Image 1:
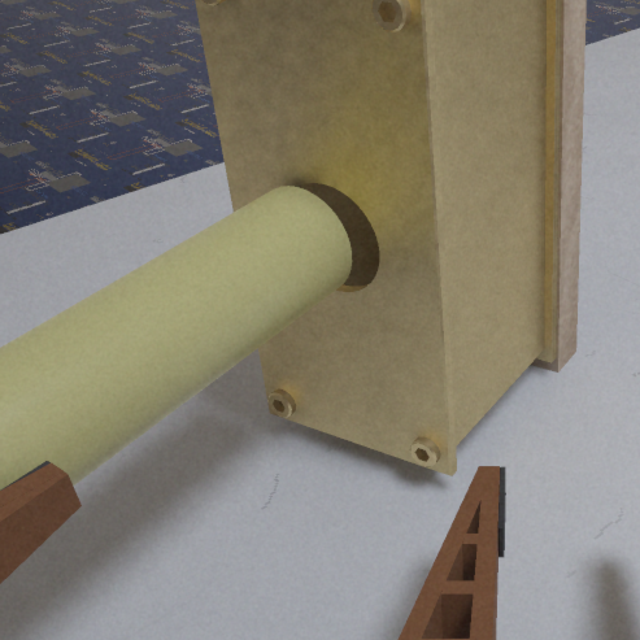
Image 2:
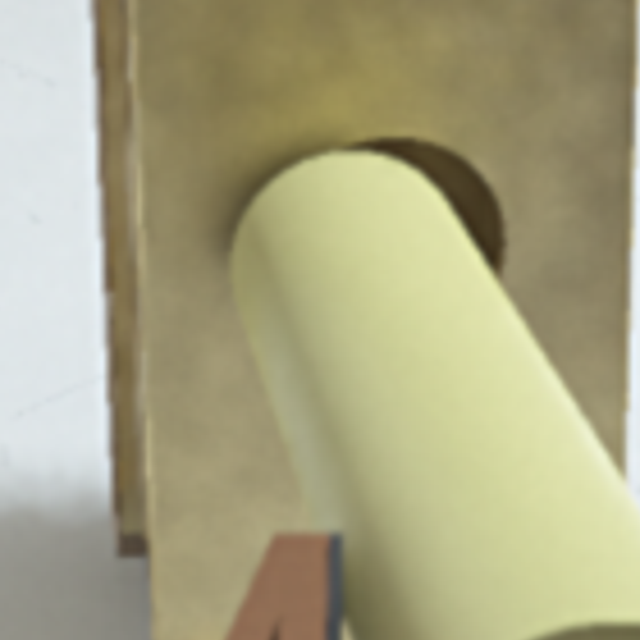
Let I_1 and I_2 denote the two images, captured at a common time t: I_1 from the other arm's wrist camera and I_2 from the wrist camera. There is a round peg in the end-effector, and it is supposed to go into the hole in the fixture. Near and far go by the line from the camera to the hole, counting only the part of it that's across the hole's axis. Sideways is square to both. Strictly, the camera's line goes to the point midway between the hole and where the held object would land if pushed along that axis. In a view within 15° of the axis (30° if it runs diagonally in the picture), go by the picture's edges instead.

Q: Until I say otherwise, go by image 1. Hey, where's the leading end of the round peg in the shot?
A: x=304, y=240
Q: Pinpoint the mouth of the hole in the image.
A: x=330, y=239
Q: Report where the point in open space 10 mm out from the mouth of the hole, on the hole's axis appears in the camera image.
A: x=297, y=261
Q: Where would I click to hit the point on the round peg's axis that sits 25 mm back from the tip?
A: x=214, y=299
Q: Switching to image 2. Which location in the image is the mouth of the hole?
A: x=390, y=249
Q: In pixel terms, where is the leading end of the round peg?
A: x=346, y=263
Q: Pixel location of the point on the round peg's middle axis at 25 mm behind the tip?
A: x=391, y=357
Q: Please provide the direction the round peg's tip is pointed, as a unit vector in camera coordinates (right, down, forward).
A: [-0.16, -0.31, 0.94]
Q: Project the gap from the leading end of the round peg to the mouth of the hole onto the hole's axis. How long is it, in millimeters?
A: 2.0 mm
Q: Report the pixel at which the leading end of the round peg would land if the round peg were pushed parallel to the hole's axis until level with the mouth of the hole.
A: x=343, y=257
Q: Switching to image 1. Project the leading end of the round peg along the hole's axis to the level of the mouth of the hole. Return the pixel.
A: x=310, y=236
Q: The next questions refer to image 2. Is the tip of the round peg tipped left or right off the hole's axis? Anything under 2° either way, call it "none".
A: none
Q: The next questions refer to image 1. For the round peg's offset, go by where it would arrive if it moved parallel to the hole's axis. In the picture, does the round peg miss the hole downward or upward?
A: It misses upward in the picture.
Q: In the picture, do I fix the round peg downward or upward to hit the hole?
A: Fix it downward in the picture.
